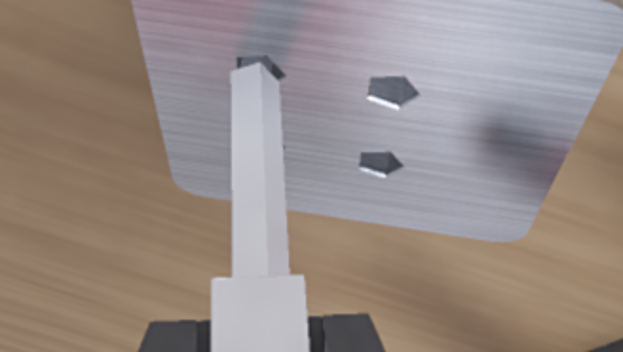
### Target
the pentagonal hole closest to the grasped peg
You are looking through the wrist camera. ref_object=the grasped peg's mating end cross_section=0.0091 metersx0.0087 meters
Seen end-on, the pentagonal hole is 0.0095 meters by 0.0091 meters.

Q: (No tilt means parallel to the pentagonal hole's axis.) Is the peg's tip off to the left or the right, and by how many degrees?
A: The left, 9°
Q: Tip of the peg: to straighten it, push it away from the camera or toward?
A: Toward
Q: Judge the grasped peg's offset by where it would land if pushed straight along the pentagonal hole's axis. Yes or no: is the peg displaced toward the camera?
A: No
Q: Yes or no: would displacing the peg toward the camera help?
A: Yes
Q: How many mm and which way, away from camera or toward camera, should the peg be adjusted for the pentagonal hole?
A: 1.3 mm toward the camera.
